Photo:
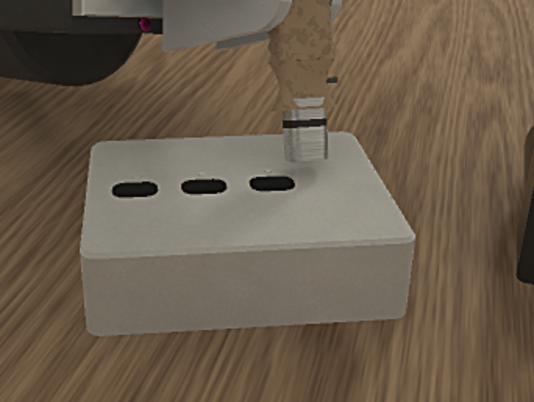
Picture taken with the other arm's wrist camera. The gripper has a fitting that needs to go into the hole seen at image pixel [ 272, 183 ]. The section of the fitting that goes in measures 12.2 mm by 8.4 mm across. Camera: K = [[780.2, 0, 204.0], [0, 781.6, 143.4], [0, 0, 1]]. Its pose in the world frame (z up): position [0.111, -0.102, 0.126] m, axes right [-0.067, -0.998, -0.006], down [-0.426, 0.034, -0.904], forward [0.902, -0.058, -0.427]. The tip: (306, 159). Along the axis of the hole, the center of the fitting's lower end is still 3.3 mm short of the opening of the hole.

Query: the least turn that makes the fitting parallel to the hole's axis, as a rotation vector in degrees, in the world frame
[2, -23, 0]
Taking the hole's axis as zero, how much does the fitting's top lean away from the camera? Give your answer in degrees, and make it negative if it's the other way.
23
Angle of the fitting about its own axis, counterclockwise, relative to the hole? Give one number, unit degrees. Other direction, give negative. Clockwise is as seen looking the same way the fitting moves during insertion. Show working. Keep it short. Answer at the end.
Across its tip, its midline runs from (287, 161) to (325, 158)
Matched to the hole, that would run from (286, 161) to (327, 158)
So it's rolled about 13° counterclockwise
=> 13
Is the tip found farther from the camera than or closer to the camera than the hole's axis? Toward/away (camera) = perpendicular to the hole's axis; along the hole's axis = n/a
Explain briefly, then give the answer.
Tip at (306, 159), hole at (272, 183)
Gap along the axis ≈ 3.3 mm
Pushed straight in, it lands at (306, 170)
Its miss has a component of 14.9 px farther from the camera
Scale that way ≈ 1.66 px/mm
Offset = 14.9 / 1.66 = 9.0 mm
=> Farther
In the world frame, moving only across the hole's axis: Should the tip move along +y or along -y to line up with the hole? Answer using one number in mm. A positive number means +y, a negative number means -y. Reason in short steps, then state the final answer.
Move right ≈ -9.3 mm, along [-0.19, -0.98, 0.00]
Move farther from the camera ≈ -9.0 mm, along [0.98, -0.19, 0.00]
y: -9.3 × -0.98 + -9.0 × -0.19 = 10.8 mm
=> 10.8
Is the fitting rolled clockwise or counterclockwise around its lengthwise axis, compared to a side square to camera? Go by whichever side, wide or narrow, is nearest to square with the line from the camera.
Counterclockwise
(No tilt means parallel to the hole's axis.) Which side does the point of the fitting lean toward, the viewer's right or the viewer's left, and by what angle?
The viewer's right, 6°
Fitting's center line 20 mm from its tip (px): (302, 89)
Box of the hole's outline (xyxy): [249, 175, 295, 191]
